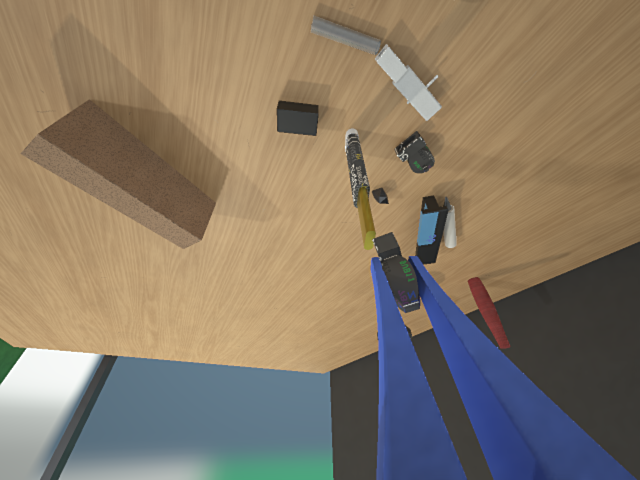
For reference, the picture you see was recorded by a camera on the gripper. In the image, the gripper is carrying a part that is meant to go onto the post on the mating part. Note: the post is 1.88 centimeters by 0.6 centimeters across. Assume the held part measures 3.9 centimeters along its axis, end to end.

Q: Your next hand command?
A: Swing the part's tail end 8° left, pivoting on its leading end. Turn it 19° clockwise, as seen from its tail end. Shift the part 9 mm left and 1 mm away from the camera. Then guide it straight on.

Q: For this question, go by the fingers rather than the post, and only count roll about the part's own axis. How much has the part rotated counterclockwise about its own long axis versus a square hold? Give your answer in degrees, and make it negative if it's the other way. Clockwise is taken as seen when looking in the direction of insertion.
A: +20

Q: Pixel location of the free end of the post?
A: [369, 240]

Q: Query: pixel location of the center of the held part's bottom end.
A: [385, 247]

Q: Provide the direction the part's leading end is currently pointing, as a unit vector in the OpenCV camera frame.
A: [-0.16, -0.74, 0.66]

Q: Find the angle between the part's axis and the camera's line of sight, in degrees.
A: 54

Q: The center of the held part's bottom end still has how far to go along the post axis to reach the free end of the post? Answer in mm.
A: 8 mm

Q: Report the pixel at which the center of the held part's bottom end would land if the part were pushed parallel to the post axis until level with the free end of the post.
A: [383, 237]

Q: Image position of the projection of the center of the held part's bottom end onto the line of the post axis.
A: [371, 250]
